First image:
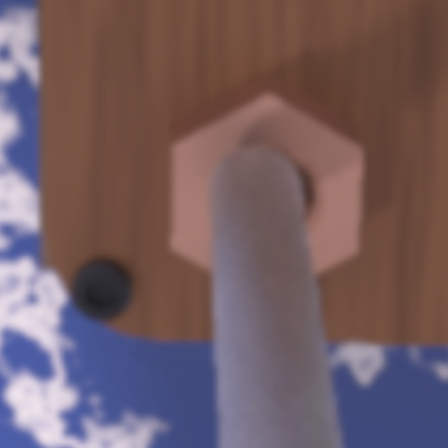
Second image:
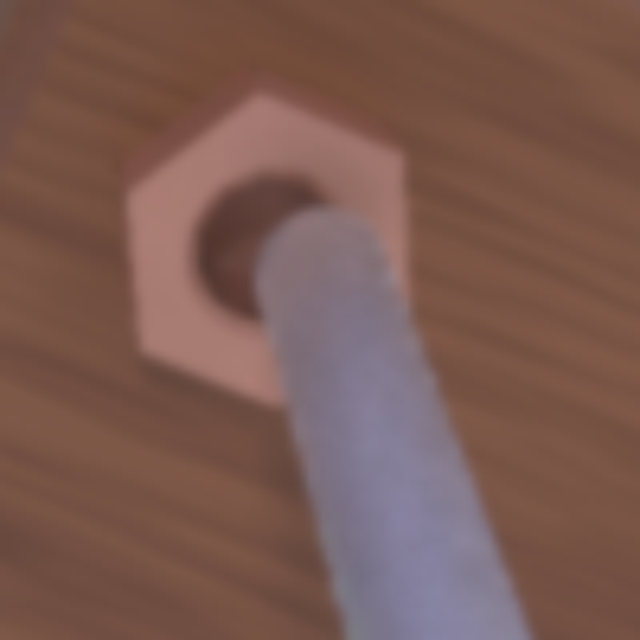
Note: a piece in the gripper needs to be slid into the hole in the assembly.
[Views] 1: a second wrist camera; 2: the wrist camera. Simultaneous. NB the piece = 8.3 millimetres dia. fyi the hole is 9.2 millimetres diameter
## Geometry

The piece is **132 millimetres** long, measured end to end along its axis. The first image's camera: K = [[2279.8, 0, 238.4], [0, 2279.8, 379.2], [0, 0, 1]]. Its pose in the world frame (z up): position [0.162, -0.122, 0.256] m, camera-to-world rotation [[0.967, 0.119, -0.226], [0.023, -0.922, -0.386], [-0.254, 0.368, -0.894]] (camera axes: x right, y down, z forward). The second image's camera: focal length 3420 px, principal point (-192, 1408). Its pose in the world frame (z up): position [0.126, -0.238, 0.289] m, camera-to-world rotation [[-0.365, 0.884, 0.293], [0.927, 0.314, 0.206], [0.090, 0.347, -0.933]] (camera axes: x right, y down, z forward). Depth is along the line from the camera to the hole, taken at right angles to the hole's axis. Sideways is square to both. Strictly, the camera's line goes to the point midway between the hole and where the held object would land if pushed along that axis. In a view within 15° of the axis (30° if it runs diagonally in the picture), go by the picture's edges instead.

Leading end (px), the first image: (254, 190)
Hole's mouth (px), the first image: (266, 199)
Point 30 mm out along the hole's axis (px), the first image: (274, 315)
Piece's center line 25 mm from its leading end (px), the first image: (264, 289)
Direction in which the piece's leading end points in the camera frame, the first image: [-0.03, -0.40, 0.92]
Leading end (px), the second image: (322, 274)
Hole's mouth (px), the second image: (269, 254)
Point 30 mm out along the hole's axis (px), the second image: (323, 406)
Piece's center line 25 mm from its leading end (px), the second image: (364, 408)
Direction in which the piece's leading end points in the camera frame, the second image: [0.03, -0.58, 0.82]
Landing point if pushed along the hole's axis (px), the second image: (313, 251)
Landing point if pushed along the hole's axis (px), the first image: (253, 173)
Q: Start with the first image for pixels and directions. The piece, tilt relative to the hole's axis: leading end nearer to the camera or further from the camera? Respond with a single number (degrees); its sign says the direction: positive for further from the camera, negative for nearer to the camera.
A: -1
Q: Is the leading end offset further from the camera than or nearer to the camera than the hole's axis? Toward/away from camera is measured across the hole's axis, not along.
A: Nearer
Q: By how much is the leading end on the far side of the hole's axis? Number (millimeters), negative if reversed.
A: -2.6
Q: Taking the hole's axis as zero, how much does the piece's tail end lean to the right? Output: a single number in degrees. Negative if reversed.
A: 1
